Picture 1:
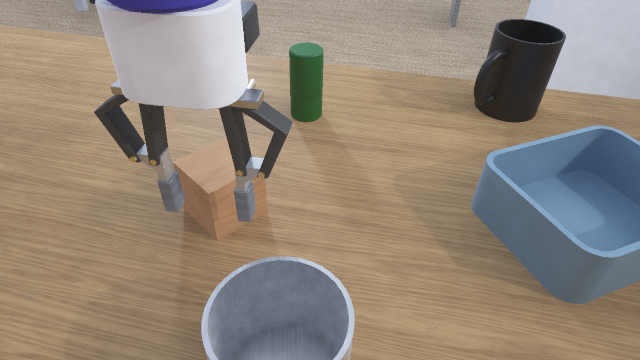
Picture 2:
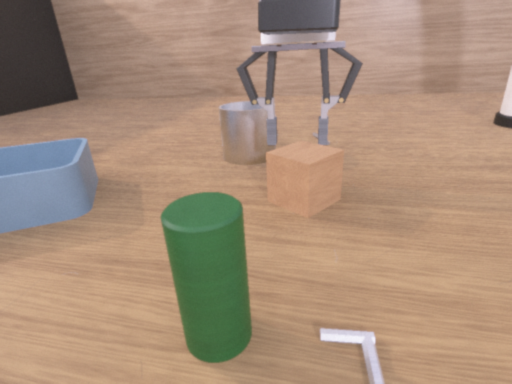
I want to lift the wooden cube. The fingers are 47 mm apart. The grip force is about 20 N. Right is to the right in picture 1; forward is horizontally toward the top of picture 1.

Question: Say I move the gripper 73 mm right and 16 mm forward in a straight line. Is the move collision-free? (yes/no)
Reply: no
